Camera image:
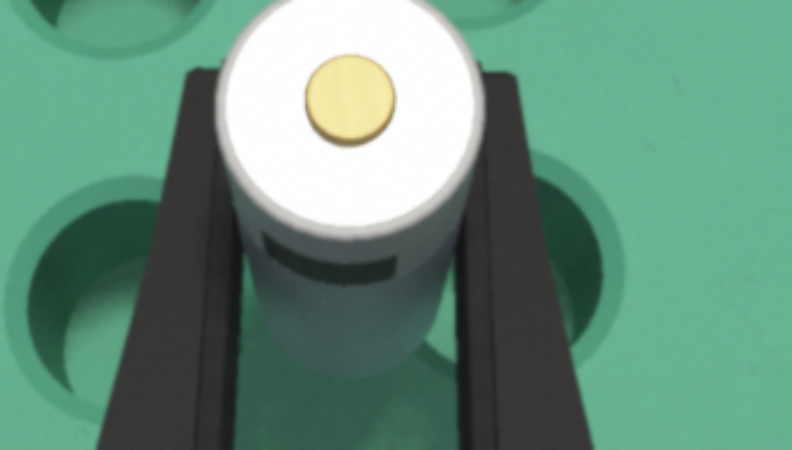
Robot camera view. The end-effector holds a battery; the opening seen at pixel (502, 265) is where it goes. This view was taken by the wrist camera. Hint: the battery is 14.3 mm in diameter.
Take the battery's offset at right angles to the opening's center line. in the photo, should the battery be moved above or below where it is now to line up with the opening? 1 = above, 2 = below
1
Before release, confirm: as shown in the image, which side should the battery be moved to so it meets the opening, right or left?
Right
